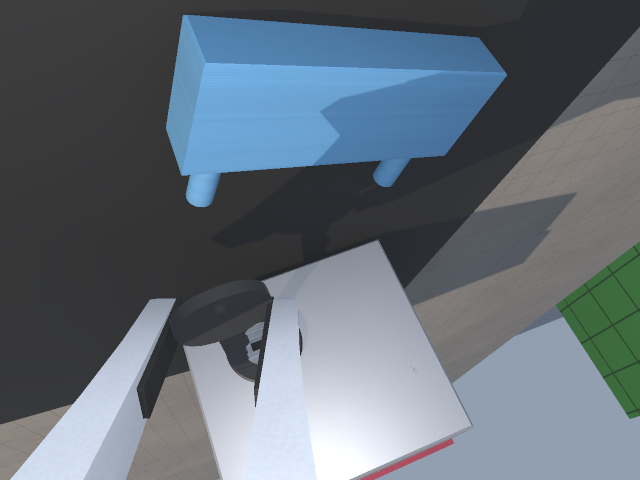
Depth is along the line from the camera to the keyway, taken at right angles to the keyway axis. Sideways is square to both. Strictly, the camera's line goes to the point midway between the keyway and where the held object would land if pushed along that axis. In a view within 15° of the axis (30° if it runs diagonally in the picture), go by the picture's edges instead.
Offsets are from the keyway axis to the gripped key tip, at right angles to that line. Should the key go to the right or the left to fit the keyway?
It should go to the right.
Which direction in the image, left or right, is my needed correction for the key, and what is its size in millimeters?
Right, 7.1 mm
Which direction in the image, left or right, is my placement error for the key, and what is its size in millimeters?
Left, 7.1 mm
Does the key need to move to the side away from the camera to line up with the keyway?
Yes
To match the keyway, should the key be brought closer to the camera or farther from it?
Farther
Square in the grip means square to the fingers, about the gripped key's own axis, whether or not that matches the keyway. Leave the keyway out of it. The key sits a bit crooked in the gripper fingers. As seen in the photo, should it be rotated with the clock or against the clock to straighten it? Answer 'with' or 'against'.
with
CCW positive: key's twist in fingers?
+24.3°
